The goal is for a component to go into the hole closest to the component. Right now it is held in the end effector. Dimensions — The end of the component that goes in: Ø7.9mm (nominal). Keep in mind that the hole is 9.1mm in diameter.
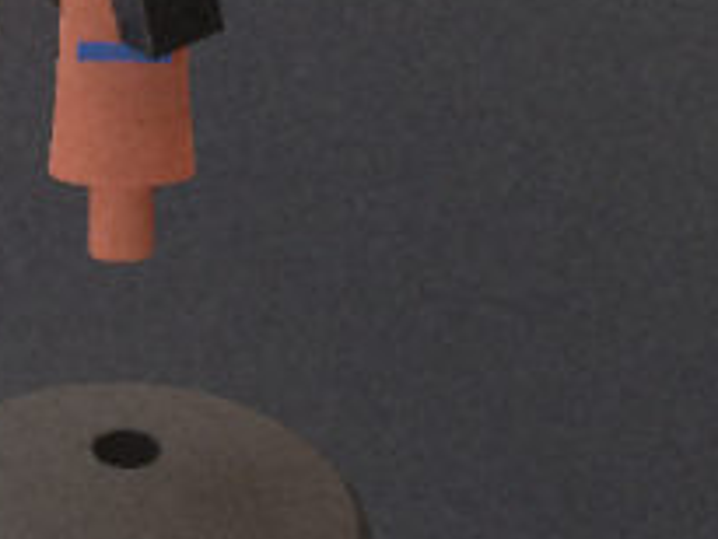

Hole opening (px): (126, 446)
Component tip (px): (121, 253)
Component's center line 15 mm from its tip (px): (122, 134)
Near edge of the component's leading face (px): (120, 261)
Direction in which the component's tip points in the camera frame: [-0.01, 0.98, 0.19]
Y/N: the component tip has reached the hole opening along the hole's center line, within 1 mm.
No
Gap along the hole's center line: 29 mm
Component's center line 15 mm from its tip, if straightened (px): (124, 139)
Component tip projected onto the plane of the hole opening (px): (115, 451)
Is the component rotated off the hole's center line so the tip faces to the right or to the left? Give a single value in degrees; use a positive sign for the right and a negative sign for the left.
1.2
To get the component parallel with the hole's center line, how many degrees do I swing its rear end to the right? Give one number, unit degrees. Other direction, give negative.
1.2
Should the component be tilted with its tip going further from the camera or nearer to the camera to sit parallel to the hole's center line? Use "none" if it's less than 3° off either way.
Further
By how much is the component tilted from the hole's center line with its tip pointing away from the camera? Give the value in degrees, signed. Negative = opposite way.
-9.3
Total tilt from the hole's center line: 9.4°
